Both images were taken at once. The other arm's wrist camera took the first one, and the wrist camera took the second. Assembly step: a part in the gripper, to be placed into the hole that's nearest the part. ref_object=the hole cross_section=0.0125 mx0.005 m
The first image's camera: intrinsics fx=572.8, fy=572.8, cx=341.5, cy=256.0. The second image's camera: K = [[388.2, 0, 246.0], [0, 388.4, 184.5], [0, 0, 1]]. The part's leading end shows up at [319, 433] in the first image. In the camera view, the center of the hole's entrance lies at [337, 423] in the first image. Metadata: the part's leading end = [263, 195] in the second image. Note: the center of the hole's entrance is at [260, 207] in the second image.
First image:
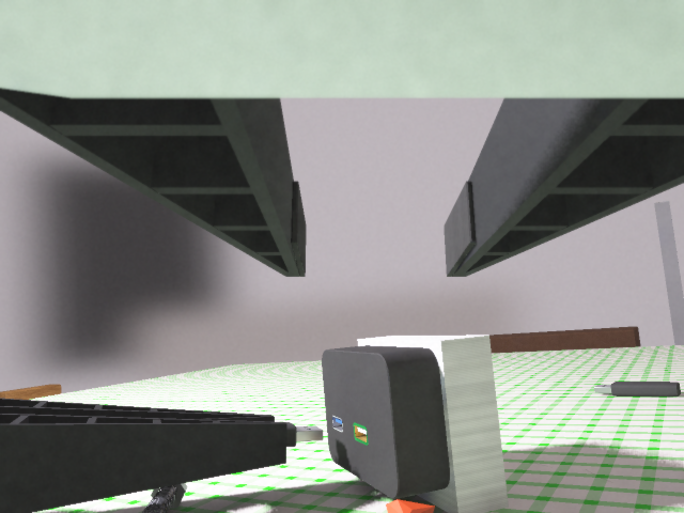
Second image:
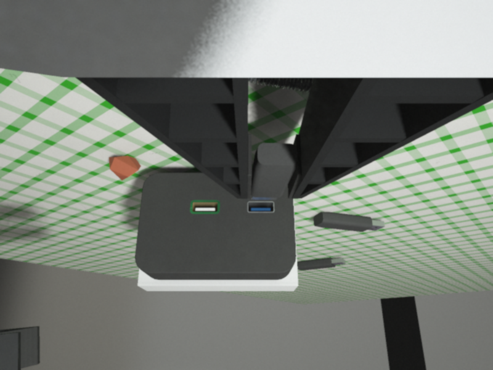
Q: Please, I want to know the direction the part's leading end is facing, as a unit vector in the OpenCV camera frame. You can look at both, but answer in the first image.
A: [0.95, 0.05, 0.29]

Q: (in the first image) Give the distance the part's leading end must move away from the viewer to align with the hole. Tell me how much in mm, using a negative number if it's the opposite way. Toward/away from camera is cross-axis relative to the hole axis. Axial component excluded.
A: -2

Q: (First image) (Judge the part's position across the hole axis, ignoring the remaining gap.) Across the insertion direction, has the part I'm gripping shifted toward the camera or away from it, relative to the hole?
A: It has shifted away from the camera.

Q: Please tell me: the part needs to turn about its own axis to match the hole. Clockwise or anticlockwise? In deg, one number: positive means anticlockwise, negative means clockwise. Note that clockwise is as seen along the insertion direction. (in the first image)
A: 0

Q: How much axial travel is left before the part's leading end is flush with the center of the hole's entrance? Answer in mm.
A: 8 mm

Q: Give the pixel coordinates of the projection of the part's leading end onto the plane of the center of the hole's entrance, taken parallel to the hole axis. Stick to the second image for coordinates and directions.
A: [263, 201]

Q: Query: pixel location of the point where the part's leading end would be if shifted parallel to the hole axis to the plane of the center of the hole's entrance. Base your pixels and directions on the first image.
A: [337, 430]

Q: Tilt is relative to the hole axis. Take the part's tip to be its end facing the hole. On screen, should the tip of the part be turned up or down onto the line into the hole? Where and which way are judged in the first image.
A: up

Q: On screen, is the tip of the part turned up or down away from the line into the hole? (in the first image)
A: down

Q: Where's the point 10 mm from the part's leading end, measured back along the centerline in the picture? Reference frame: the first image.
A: [297, 434]

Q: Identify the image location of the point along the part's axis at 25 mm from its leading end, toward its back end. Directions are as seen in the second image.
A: [269, 179]

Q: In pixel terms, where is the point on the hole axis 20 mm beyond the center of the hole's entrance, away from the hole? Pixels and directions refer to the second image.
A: [262, 192]
